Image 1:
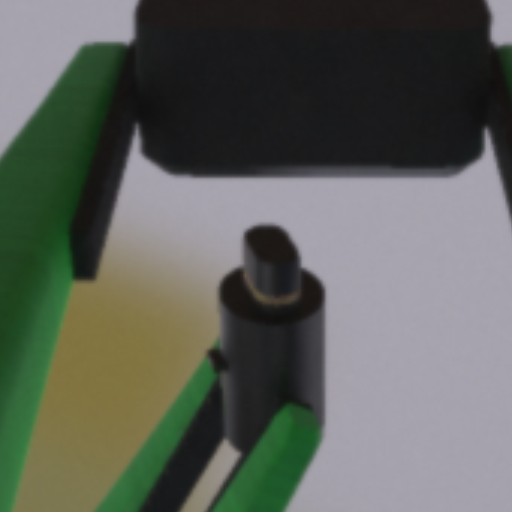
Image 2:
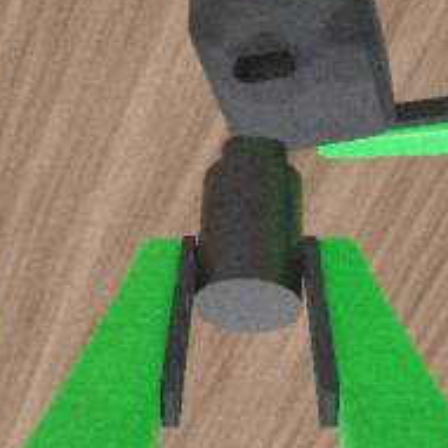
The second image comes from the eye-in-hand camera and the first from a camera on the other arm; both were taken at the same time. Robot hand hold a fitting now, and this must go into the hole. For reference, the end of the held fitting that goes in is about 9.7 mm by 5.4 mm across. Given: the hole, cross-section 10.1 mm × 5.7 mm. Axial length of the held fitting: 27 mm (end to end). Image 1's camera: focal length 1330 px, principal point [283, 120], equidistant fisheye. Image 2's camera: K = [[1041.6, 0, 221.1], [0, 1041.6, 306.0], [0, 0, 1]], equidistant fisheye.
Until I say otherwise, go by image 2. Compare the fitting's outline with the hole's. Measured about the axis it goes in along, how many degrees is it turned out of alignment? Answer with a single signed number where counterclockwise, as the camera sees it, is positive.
-19 degrees
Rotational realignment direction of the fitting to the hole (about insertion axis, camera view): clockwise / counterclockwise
counterclockwise
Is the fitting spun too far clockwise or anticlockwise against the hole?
clockwise
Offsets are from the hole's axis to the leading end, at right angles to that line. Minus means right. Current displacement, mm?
1.5 mm
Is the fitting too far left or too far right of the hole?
left
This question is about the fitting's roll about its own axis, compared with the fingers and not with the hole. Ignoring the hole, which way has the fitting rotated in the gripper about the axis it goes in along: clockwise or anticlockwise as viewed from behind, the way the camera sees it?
clockwise
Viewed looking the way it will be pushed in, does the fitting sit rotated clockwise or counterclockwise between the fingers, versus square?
clockwise
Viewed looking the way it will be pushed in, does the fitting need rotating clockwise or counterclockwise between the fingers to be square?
counterclockwise
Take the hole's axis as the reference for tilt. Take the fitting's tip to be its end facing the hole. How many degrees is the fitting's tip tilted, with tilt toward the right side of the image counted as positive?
2°
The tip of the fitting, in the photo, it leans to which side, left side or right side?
right
